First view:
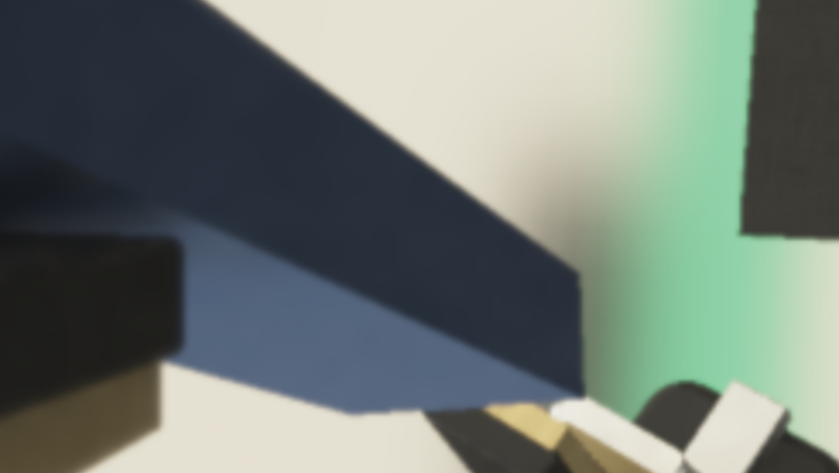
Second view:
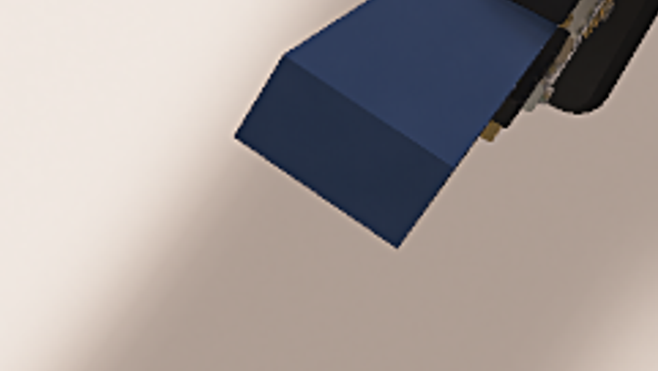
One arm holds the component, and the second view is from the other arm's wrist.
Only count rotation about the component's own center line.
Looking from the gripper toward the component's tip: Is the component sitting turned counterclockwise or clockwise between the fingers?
Counterclockwise
